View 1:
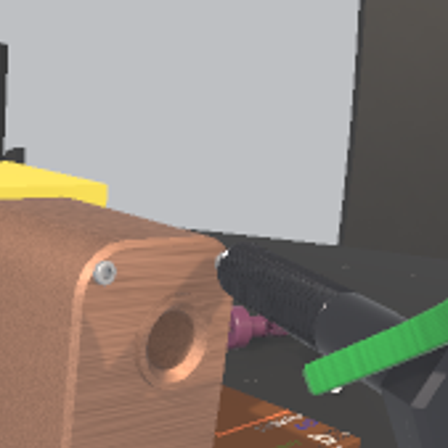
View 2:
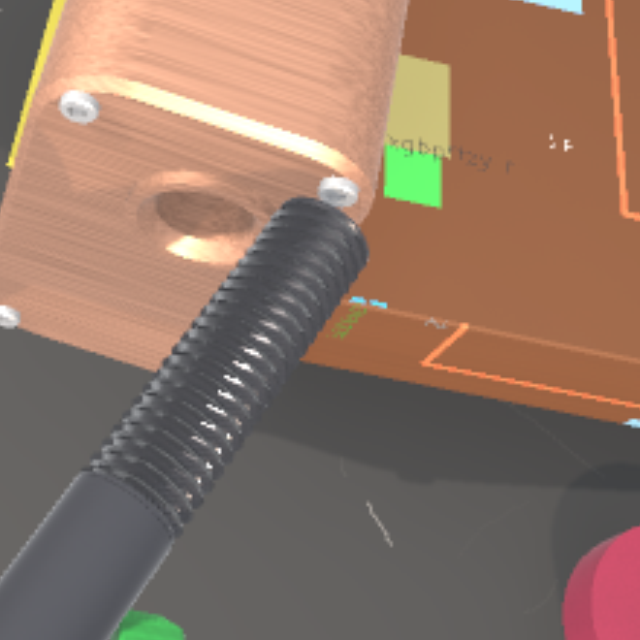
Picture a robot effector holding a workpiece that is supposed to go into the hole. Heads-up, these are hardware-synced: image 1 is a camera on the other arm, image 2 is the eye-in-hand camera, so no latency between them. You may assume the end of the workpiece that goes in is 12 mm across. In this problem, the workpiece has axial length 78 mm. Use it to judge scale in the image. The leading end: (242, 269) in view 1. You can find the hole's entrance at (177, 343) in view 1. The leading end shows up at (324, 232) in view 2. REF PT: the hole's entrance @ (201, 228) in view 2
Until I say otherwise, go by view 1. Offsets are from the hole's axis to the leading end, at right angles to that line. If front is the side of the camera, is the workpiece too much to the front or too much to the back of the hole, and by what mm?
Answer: Too much to the back, 5.8 mm.
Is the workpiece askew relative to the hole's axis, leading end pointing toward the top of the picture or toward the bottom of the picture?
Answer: Up
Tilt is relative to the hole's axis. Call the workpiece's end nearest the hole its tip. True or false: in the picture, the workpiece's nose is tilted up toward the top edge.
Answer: True
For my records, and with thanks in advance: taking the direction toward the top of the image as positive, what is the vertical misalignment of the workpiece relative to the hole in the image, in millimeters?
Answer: +18.4 mm
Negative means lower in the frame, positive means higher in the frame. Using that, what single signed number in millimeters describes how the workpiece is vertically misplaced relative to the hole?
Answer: +18.4 mm
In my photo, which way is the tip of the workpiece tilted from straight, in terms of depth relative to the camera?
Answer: Away from the camera
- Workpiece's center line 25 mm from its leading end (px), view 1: (300, 301)
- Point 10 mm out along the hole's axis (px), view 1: (211, 357)
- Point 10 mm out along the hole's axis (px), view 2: (184, 297)
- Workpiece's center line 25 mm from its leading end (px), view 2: (208, 393)
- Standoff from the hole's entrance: 4.6 mm
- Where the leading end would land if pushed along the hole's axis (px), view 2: (331, 199)
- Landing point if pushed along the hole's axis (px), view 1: (226, 264)
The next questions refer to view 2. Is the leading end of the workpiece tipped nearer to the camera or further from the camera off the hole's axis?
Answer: Further
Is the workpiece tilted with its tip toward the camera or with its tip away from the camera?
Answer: It's tilted 4.7° with its tip away from the camera.
